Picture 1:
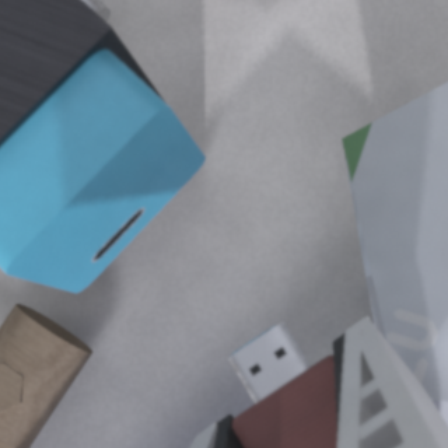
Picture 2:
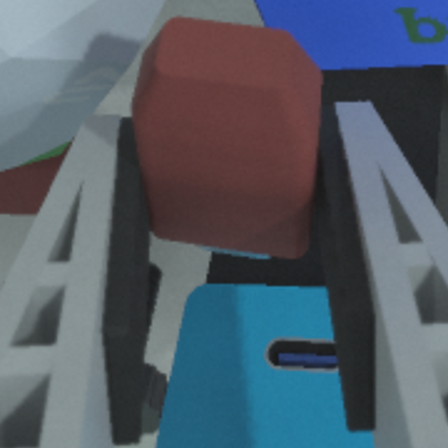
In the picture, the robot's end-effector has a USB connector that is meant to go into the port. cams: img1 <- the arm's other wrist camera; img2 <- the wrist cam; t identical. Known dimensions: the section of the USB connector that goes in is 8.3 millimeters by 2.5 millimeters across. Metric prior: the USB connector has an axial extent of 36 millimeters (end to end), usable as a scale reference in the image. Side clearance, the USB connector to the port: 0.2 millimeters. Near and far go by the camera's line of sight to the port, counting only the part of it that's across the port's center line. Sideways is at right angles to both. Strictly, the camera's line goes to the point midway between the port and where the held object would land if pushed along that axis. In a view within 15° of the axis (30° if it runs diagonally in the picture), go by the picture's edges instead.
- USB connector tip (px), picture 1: [255, 339]
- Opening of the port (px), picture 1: [118, 234]
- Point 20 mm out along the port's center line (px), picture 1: [229, 342]
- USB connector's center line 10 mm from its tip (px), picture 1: [297, 409]
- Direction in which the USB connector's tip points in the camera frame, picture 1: [-0.53, -0.78, 0.32]
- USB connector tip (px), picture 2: [234, 243]
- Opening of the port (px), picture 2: [306, 354]
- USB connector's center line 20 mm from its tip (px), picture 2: [229, 146]
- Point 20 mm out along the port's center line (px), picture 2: [262, 258]
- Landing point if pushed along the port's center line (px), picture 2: [284, 349]
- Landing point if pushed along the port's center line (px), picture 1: [132, 220]
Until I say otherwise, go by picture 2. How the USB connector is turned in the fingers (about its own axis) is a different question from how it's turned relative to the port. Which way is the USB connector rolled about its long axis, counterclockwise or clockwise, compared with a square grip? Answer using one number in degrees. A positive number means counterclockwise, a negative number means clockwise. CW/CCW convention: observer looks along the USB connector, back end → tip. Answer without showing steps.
-12
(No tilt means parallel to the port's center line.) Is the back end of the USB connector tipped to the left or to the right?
right
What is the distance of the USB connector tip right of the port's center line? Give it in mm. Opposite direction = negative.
-2
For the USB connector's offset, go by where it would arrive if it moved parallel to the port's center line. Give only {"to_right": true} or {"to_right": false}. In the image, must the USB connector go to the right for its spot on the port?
{"to_right": true}
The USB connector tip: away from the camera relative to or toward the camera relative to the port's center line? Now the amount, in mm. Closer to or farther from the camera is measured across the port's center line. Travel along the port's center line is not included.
Away, 2 mm
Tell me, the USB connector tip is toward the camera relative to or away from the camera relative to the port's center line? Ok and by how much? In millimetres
Away, 2 mm
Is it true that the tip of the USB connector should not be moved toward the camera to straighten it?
No
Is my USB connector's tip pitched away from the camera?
Yes.
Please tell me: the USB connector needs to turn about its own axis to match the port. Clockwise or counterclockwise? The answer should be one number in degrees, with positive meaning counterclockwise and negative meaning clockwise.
0
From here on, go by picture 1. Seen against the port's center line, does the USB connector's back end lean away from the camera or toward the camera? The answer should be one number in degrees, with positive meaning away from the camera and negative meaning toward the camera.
-5
